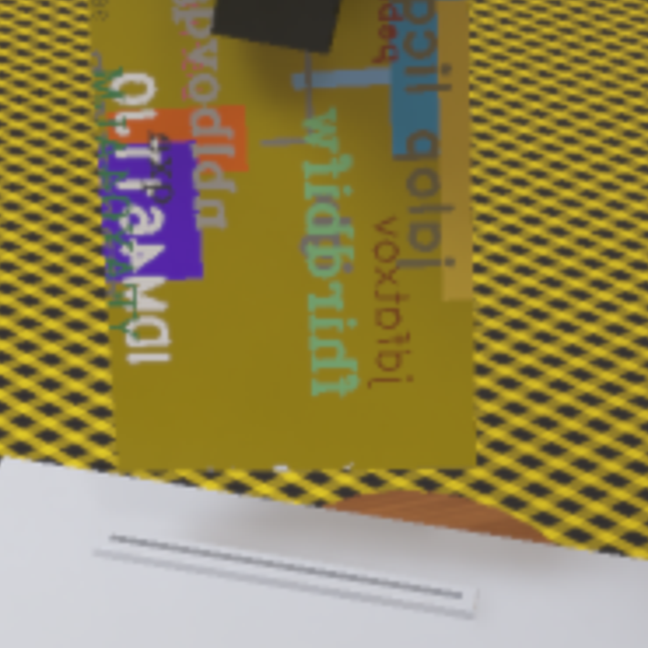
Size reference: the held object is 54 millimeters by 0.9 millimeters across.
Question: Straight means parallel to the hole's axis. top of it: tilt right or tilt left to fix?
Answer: right
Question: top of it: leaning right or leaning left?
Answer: left
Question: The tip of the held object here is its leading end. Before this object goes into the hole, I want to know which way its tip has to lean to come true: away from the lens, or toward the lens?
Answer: Away from the lens
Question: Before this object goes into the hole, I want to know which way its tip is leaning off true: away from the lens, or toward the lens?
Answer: Toward the lens
